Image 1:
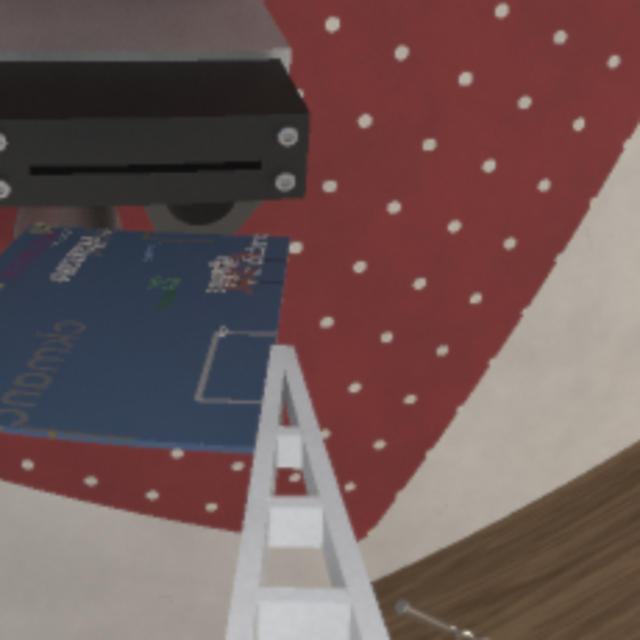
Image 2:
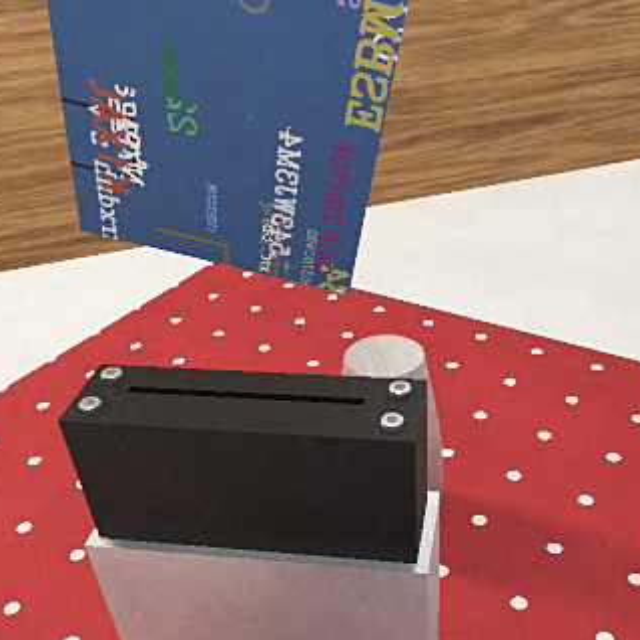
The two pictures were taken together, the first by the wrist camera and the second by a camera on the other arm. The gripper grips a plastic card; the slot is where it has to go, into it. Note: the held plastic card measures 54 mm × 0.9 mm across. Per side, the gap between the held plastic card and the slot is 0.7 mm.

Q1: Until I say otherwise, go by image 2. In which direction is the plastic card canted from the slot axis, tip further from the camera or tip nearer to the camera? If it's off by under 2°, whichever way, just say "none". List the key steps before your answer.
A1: If it were straight, the plastic card would be seen about 66° from end-on
It's seen about 48° from end-on
Its tail end leans 66 - 48 = 18° nearer to the camera, so its tip points further from the camera
So: Further
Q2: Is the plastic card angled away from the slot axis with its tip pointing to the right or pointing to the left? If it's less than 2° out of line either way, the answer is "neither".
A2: Left
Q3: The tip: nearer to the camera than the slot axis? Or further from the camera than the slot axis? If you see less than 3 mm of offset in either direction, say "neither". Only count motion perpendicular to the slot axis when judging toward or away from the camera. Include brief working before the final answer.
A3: Image 2: tip at (216, 262), slot at (244, 395)
Image 1: tip at (158, 233), slot at (146, 168)
Let g be the gap along the axis, d the offset away from image 2's camera, and s the offset to the right in image 2
s ≈ -0.8 mm
In image 2 it looks 26.7 mm out along the axis: 0.84 g + 0.55 d = 26.7
In image 1 it looks 13.6 mm out along the axis: 0.47 g + 0.86 d + 0.21 s = 13.6
Solving: g = 33.2 mm, d = -2.1 mm
So: neither
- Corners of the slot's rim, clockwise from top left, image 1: (29, 165), (261, 160), (260, 169), (29, 174)
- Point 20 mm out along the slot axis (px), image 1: (153, 211)
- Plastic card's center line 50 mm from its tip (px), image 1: (103, 326)
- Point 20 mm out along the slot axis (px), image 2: (230, 316)
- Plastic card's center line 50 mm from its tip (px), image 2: (222, 5)
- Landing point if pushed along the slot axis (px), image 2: (241, 401)
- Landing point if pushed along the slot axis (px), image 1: (145, 159)
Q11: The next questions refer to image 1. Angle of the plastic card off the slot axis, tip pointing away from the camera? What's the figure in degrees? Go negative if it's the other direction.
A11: 16
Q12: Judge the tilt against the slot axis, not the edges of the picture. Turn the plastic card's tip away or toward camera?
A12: toward
